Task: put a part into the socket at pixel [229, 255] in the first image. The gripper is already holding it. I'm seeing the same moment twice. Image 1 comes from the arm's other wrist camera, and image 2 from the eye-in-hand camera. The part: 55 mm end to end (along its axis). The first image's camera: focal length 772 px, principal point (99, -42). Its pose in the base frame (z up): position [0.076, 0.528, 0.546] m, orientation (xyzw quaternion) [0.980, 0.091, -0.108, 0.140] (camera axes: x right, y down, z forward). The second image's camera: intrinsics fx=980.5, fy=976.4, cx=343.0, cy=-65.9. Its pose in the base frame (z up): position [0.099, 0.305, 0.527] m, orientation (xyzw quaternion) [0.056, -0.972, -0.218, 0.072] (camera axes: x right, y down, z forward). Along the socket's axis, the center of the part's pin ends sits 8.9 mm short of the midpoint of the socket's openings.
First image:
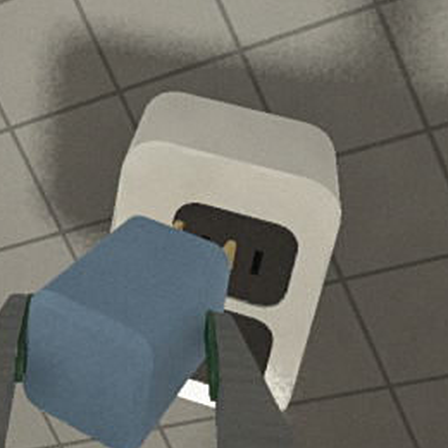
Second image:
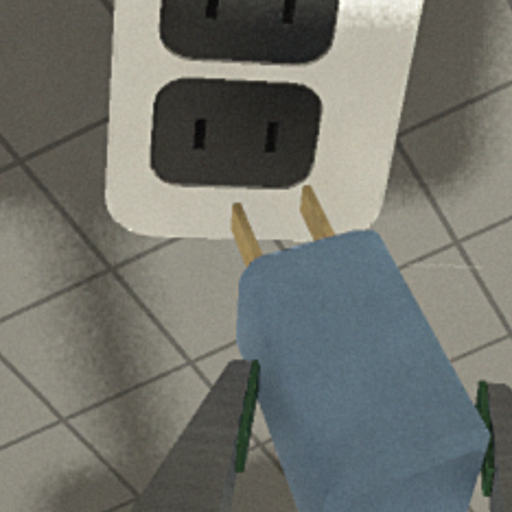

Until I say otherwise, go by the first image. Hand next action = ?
Tilt the part's rear end 17° to the right and 7° further from the camera, pivoting on its leading end. Twist it 5° clockwise, as seen from its rear end. Shift the part 6 mm to the right and 8 mm further from the camera. Then push it straight in.

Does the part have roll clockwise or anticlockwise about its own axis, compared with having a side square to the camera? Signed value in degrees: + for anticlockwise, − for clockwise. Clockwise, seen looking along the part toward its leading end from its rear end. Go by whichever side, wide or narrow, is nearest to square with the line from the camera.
+30

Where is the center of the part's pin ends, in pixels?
(205, 243)

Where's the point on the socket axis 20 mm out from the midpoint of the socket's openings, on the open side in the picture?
(222, 313)

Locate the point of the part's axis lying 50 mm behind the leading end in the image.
(92, 361)

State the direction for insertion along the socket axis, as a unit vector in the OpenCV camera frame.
[0.24, -0.26, 0.94]

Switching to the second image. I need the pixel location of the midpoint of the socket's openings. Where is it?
(235, 135)

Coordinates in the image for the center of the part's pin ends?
(270, 205)

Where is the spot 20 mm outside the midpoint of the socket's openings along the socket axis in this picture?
(238, 212)

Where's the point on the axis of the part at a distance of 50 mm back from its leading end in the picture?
(393, 476)

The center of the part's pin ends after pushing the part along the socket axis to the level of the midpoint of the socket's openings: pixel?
(267, 172)

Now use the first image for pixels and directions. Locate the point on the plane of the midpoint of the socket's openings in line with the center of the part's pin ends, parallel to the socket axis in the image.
(209, 220)

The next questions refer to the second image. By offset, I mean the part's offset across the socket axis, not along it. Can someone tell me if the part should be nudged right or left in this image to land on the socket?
It should be nudged left.

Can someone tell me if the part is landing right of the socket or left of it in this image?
It's landing right of it.
